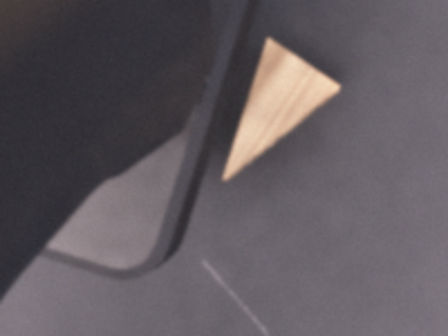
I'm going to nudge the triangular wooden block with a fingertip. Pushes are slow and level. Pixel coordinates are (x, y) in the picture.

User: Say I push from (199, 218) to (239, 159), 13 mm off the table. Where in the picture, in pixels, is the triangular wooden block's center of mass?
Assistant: (278, 103)

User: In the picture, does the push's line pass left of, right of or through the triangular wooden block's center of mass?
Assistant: Through it

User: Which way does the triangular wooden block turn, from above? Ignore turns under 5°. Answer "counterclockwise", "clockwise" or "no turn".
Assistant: no turn
